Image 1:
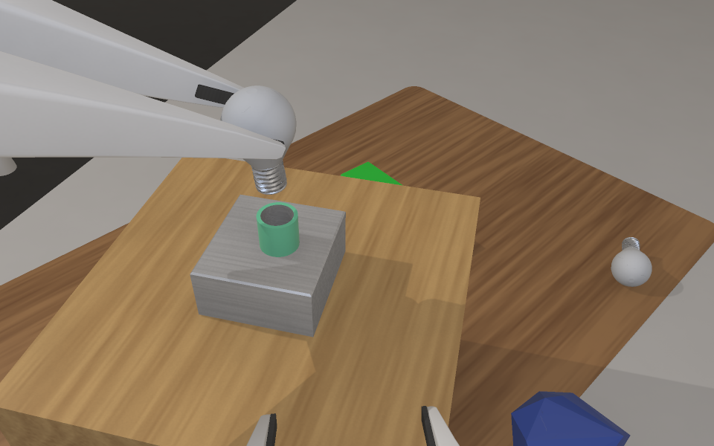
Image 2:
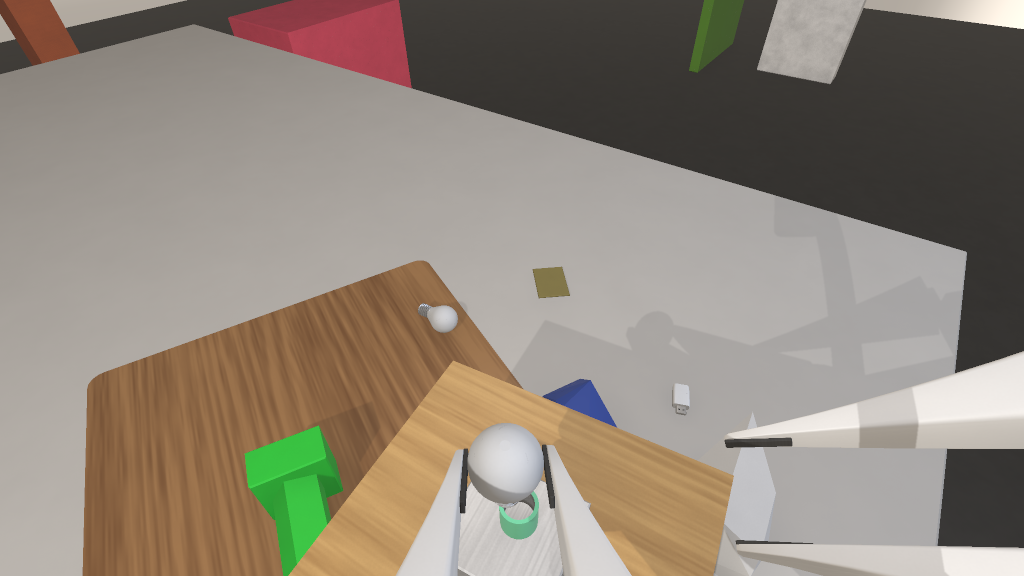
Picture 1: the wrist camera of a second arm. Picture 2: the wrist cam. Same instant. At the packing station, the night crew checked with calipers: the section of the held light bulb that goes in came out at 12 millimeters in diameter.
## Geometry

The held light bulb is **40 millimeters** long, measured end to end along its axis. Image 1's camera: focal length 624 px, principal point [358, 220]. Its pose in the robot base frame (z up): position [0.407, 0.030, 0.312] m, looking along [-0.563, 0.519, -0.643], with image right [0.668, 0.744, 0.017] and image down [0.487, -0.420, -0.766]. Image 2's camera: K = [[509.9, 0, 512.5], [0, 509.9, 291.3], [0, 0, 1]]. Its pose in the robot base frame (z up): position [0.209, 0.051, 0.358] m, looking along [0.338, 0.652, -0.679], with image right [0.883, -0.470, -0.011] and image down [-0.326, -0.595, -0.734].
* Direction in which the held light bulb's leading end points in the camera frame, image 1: [0.07, 0.74, 0.66]
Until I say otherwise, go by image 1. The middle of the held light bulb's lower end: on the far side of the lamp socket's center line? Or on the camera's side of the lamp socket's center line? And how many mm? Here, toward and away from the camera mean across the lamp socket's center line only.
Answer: Far side, 4 mm
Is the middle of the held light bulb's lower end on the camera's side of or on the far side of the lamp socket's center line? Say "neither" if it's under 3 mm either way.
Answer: Far side
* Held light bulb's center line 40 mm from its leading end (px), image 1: [251, 91]
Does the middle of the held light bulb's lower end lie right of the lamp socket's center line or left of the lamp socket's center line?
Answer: Left
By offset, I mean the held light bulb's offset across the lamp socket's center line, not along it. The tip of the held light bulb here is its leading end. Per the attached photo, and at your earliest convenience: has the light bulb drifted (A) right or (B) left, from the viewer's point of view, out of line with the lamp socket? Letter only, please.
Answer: B
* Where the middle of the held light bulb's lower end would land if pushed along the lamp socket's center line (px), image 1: [273, 207]
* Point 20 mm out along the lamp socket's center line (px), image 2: [518, 479]
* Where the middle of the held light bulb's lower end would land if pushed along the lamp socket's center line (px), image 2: [507, 505]
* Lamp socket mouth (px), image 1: [277, 215]
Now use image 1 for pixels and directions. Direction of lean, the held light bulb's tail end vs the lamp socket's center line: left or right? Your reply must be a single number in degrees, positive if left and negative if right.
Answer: 5
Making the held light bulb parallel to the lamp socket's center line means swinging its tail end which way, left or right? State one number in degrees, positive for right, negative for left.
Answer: 5
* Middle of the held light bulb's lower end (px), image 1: [271, 185]
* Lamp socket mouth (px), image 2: [518, 503]
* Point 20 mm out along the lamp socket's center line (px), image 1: [273, 172]
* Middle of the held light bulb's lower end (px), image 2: [506, 492]
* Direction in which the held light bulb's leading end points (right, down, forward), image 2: [0.00, 0.67, 0.74]
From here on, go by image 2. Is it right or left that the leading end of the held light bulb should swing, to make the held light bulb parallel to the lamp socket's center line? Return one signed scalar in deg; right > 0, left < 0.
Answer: 0
